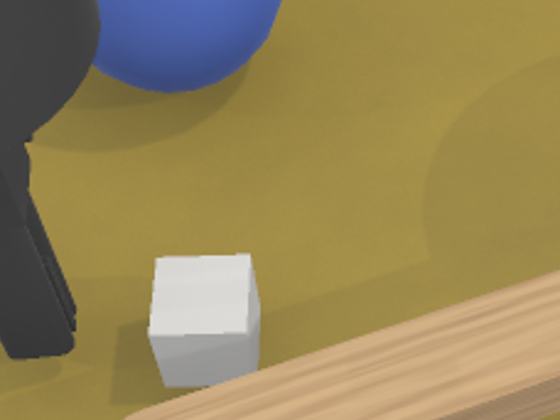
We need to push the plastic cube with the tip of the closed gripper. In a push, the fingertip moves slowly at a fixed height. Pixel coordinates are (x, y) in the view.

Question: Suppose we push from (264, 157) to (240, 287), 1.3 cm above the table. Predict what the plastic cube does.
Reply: It slides, and turns clockwise by about 15° (seen from above).
